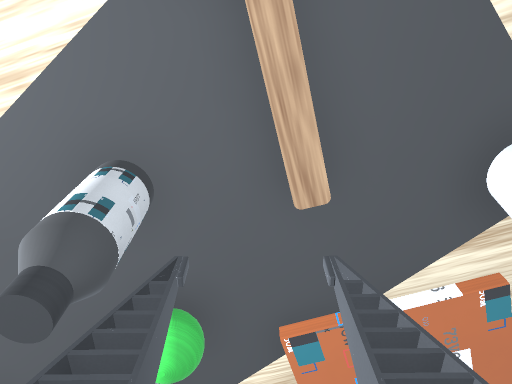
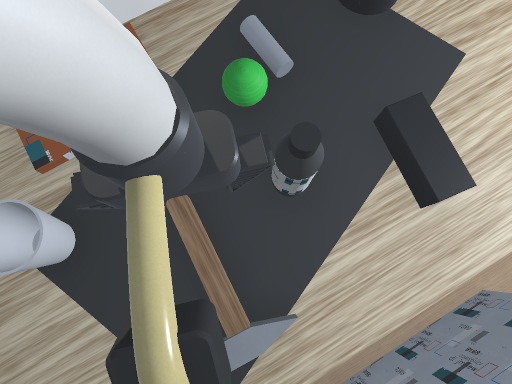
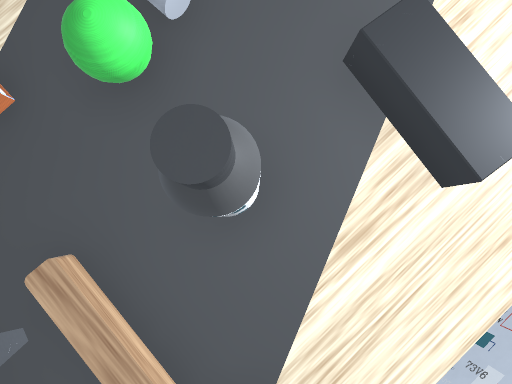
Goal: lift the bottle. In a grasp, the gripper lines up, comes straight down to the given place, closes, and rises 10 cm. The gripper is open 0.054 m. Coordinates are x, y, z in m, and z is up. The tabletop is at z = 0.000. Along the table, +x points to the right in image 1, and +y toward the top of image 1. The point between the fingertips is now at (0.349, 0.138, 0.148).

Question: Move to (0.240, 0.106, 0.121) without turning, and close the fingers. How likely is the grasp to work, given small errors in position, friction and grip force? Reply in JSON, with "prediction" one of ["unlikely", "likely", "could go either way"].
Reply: {"prediction": "likely"}
